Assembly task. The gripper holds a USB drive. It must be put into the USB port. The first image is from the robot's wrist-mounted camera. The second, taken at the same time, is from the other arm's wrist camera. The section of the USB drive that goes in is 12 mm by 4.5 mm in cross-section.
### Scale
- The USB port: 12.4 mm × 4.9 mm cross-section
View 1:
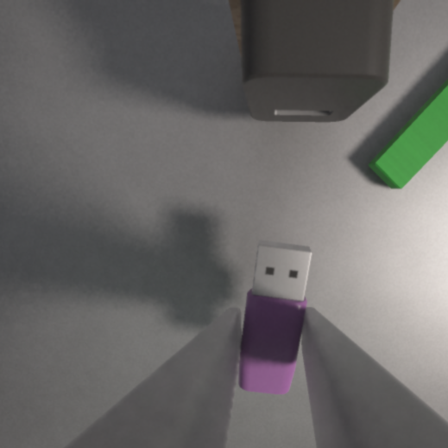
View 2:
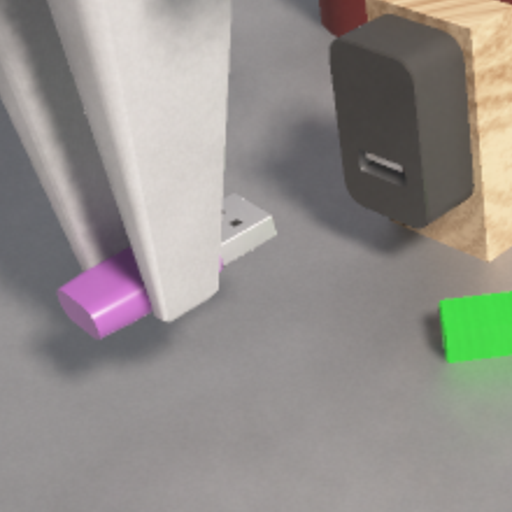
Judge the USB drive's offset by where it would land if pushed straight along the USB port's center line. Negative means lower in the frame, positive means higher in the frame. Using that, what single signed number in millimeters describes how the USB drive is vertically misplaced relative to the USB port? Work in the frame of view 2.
+4.7 mm
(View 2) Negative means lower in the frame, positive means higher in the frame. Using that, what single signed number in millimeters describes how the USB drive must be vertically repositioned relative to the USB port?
-4.7 mm
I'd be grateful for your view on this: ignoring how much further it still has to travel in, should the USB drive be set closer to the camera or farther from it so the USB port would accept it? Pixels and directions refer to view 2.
closer
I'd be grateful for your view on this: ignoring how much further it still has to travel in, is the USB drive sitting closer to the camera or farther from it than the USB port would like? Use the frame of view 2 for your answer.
farther
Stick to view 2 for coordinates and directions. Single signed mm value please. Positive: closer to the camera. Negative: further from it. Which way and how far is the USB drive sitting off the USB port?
-1.2
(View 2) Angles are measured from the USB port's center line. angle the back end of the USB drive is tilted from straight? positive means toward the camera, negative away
-9°
